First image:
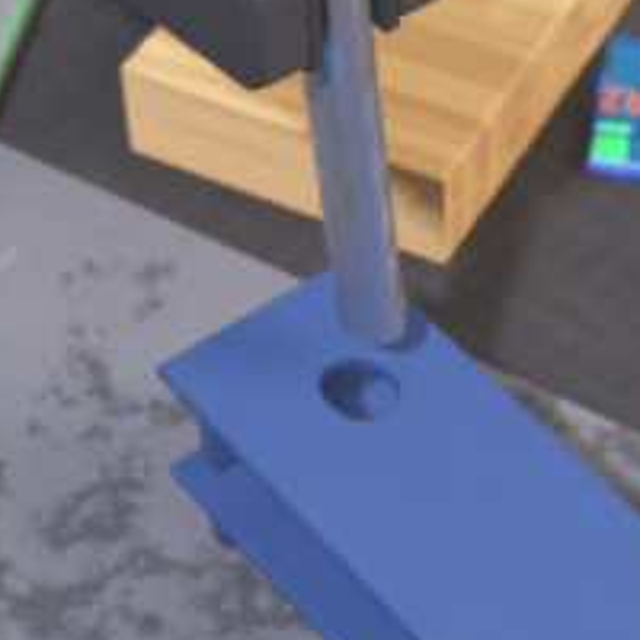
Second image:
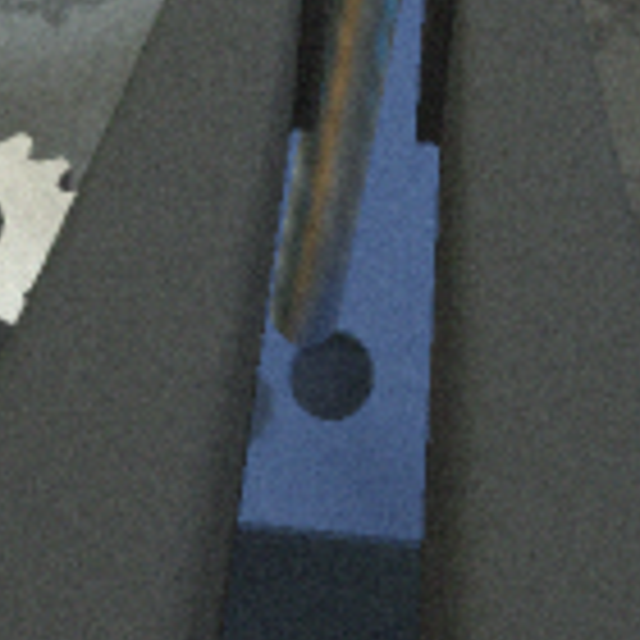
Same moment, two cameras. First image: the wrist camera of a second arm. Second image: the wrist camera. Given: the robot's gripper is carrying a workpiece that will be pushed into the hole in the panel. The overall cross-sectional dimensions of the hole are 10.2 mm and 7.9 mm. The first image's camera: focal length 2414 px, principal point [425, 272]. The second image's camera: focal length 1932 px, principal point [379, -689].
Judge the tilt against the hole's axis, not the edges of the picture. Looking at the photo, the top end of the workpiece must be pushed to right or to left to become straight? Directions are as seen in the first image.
right

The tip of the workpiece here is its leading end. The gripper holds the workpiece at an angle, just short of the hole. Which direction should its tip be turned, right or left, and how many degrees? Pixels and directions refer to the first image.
Left, 4 degrees

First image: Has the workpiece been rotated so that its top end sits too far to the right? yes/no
no

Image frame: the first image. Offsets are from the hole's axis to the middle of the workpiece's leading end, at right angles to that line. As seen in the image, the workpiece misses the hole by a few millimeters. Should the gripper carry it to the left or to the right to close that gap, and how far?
To the left, 1.6 mm

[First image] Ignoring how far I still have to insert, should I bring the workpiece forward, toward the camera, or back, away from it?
I should bring it forward.

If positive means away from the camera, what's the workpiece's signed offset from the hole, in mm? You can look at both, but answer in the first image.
+2.8 mm

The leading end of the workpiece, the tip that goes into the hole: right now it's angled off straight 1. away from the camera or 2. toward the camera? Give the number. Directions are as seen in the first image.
1

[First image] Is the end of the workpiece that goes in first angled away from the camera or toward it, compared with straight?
away
